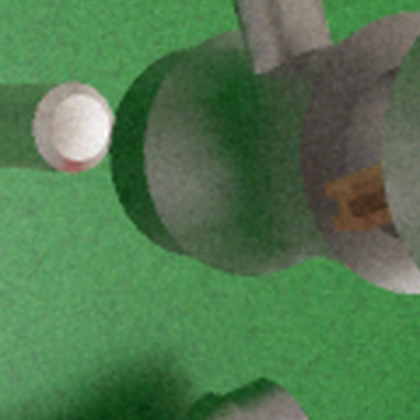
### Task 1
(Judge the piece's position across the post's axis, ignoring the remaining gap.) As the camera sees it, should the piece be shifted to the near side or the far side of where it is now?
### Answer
the near side

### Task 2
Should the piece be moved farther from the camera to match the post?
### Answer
No

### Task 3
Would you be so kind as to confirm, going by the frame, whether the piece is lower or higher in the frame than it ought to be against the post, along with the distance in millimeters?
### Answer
Lower, 2.0 mm

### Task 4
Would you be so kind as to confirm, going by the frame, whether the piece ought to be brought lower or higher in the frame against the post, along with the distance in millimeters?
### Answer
Higher, 2.0 mm

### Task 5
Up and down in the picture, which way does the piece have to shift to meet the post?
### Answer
Up
